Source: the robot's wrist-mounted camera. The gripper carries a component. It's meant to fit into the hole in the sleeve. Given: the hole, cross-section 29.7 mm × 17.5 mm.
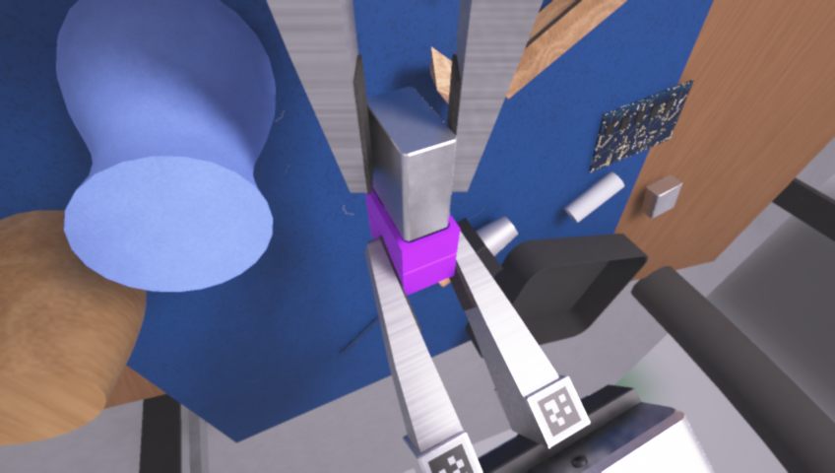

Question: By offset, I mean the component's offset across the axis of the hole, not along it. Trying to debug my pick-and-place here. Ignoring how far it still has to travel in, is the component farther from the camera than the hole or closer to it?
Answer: Closer

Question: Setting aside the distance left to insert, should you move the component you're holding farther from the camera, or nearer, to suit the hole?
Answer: Farther

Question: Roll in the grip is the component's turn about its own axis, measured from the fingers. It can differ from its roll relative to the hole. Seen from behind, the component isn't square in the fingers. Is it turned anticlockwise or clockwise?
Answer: anticlockwise

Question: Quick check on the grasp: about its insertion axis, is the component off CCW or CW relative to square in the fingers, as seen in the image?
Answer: CCW

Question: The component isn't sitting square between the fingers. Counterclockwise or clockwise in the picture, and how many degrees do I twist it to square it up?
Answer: Clockwise, 25°
